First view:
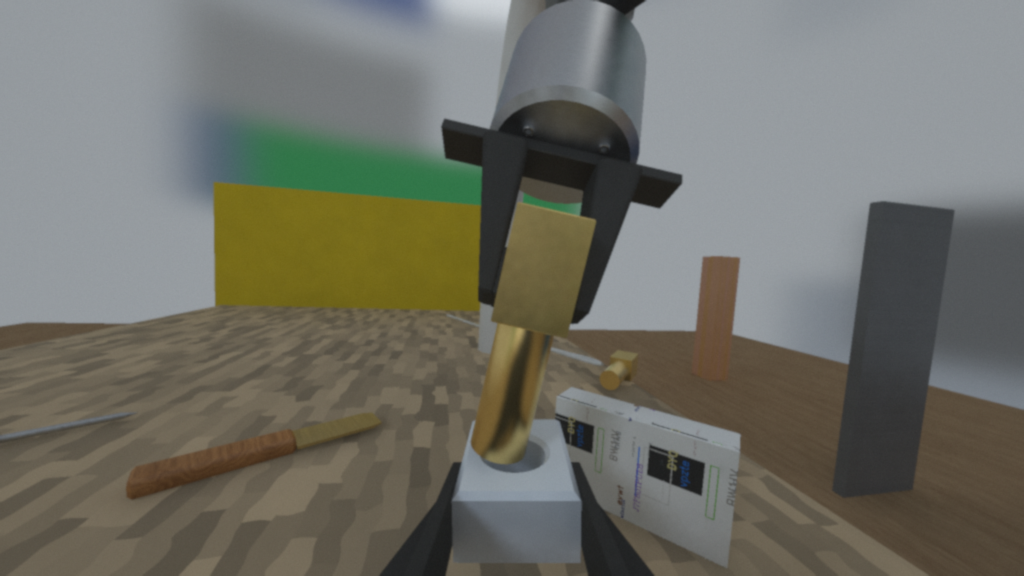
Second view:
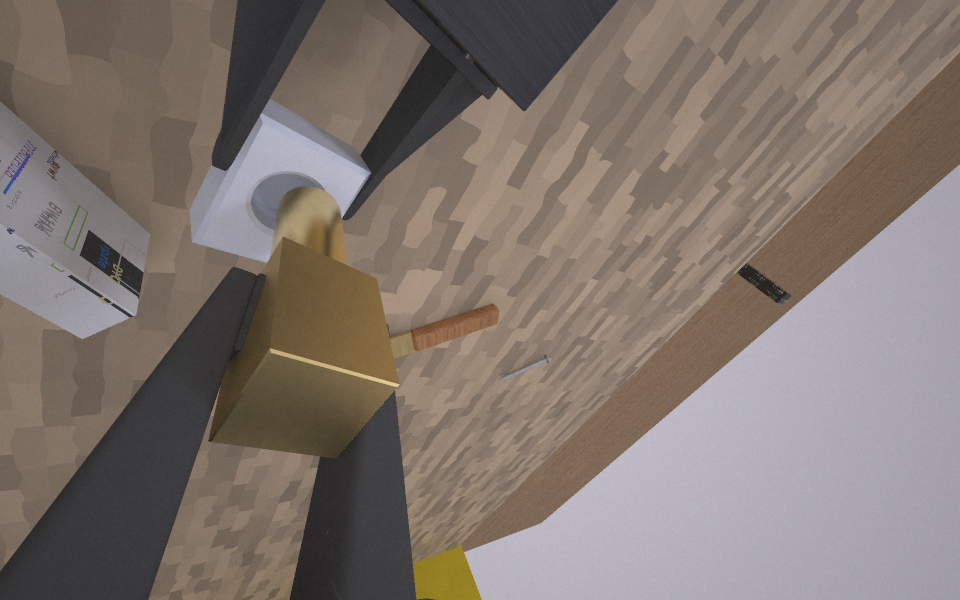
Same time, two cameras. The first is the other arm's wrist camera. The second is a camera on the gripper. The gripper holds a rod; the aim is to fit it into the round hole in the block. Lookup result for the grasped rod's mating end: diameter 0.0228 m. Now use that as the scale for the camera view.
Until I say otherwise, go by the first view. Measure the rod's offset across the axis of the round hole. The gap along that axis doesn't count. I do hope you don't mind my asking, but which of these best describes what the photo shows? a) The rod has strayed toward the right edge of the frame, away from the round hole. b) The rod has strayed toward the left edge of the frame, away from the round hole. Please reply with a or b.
b

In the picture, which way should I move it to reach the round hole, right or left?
right

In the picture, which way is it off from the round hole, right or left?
left

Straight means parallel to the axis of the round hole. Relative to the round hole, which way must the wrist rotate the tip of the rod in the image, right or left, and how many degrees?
Right, 13.2 degrees

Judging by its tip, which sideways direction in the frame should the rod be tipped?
Right

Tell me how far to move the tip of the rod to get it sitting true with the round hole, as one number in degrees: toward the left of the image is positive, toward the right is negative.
-13.2°

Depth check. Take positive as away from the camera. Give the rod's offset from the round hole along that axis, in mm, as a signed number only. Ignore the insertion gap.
-1.3

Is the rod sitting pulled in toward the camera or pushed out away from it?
Pulled in toward the camera, 1.3 mm.
